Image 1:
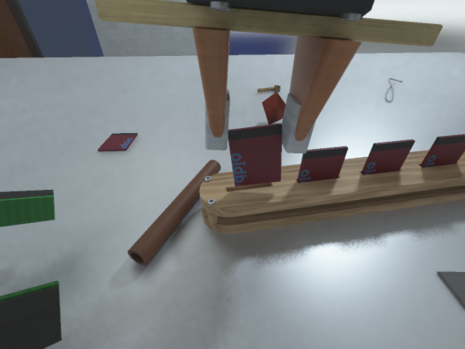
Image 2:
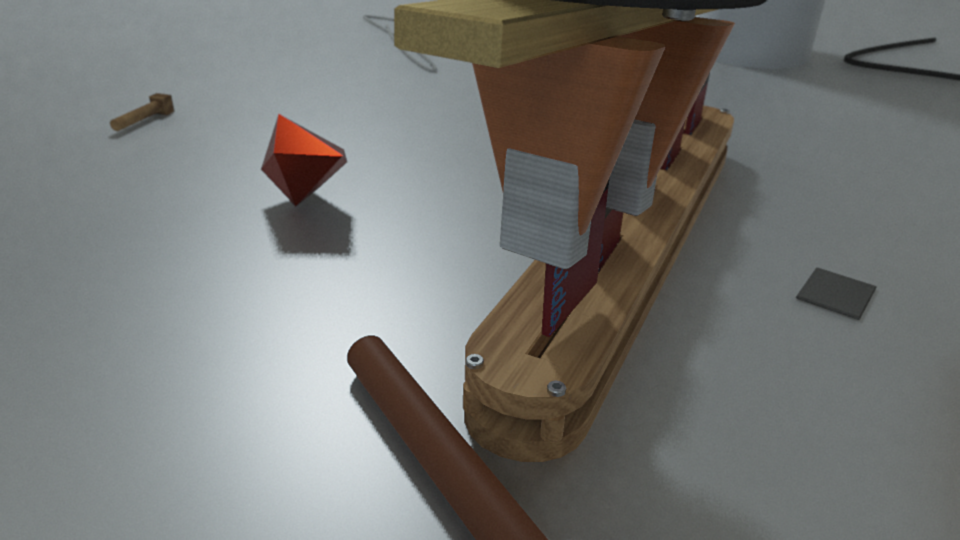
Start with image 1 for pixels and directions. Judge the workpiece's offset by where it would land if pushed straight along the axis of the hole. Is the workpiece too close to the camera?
Yes.
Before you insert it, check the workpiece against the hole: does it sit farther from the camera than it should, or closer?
Closer
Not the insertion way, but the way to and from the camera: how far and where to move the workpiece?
1.3 mm farther from the camera
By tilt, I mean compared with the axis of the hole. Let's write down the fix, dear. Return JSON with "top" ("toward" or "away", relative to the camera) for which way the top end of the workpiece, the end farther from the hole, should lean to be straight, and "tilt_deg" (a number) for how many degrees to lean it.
{"top": "away", "tilt_deg": 3}
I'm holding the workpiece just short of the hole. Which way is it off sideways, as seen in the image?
Right.
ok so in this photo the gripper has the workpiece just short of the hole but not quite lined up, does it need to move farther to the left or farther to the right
farther to the left
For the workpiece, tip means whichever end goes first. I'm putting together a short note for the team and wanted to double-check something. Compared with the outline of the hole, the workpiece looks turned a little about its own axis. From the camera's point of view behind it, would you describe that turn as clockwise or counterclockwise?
Clockwise
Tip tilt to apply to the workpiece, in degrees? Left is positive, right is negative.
+6°
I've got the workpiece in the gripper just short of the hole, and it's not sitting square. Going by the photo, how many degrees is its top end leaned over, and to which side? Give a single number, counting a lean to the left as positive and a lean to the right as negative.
6°
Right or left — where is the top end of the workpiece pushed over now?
It is pushed over to the left.
